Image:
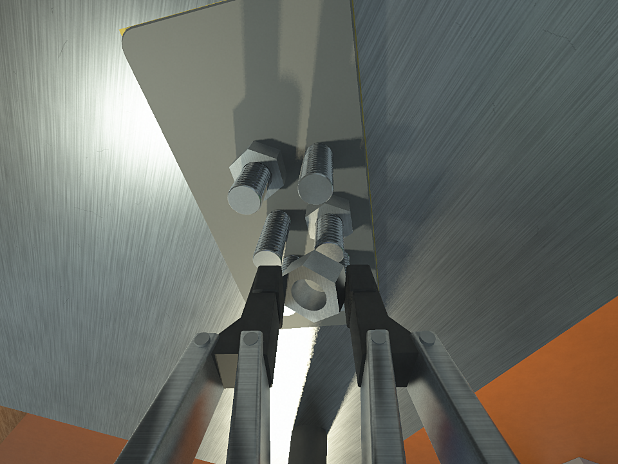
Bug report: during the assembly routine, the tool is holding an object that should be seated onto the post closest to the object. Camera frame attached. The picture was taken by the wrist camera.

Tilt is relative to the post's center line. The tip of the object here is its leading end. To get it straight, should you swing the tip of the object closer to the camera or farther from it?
closer
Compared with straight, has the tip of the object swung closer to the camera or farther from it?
farther
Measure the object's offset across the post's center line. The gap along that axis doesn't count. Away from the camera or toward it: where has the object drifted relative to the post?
Away from it
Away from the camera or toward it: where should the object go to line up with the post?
Toward it
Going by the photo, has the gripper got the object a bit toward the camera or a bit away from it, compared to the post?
A bit away from the camera, 1.2 mm.
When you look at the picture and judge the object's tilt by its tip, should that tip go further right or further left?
The tip should go further left.
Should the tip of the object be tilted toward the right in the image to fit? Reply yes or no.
no
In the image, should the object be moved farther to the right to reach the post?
Yes
